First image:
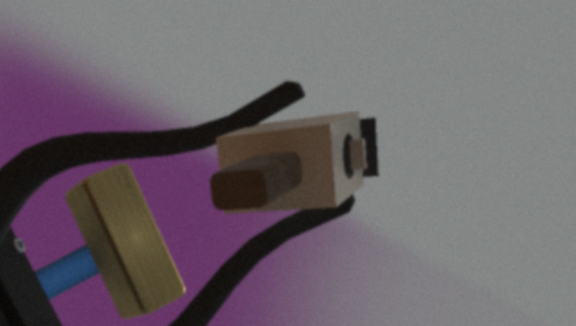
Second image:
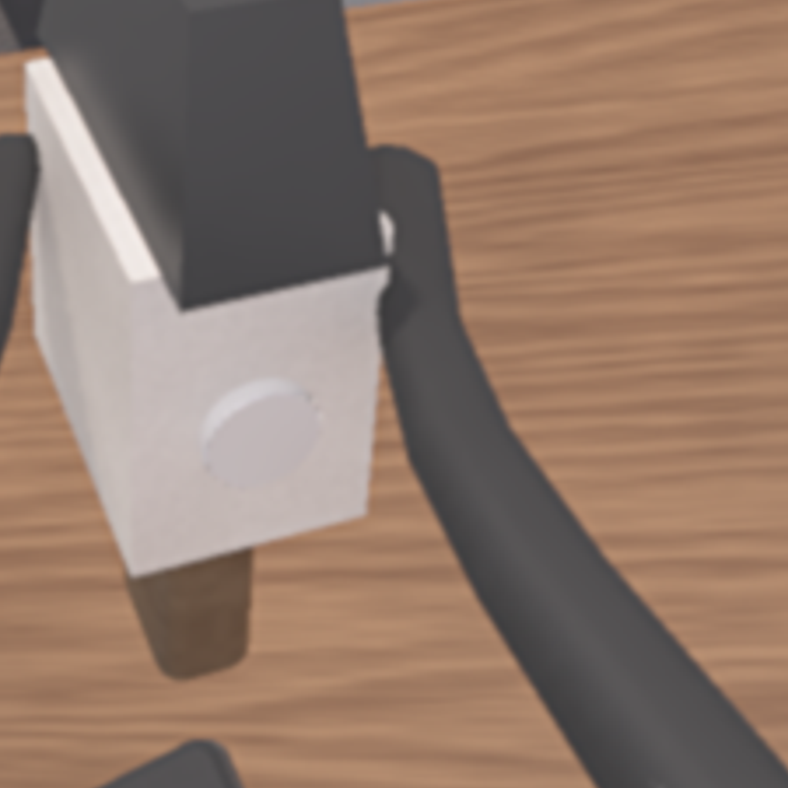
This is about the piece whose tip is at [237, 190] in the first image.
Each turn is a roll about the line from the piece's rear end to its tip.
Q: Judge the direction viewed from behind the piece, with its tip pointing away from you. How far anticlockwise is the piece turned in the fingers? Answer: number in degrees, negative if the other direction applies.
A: 21

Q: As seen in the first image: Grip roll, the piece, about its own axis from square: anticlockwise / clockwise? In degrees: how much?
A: Clockwise, 21 degrees

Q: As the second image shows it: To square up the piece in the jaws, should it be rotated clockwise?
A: Yes
